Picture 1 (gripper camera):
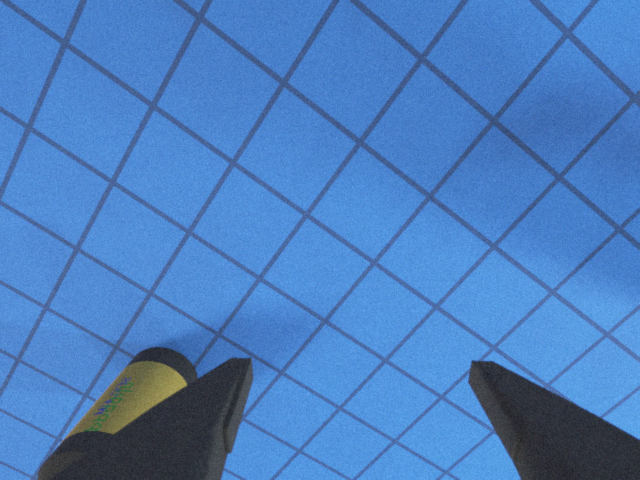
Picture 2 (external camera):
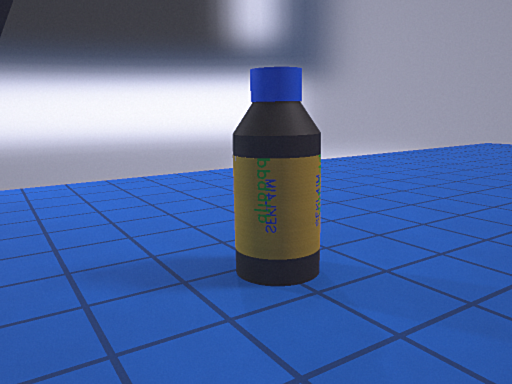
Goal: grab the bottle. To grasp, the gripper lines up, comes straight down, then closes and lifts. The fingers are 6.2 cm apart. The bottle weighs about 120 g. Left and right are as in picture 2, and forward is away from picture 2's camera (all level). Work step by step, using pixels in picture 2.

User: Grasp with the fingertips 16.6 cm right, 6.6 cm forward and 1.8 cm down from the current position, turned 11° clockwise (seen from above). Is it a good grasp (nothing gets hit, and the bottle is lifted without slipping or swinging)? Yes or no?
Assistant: Open fingertips: (253, 103) and (348, 100)
Their height above the table: 9.6 cm
Way in: clear.
Between the pads: nothing. They close 0.5 cm to the side of it.
Answer: No
